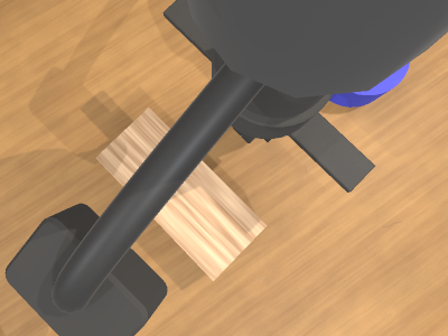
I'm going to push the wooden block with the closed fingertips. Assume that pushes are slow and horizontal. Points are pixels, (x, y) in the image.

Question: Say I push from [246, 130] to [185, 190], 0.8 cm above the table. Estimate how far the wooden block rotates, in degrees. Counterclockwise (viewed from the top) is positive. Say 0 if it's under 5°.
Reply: 0
